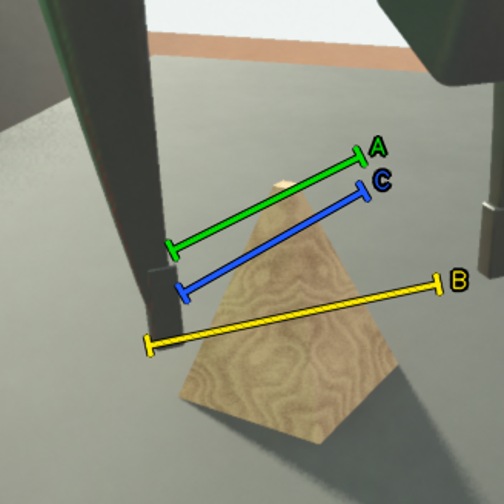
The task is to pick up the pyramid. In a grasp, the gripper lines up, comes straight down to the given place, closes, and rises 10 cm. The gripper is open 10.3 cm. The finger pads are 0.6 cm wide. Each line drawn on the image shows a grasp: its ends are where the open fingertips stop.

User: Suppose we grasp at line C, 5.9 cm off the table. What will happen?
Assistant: It's held firmly, and lifts cleanly.
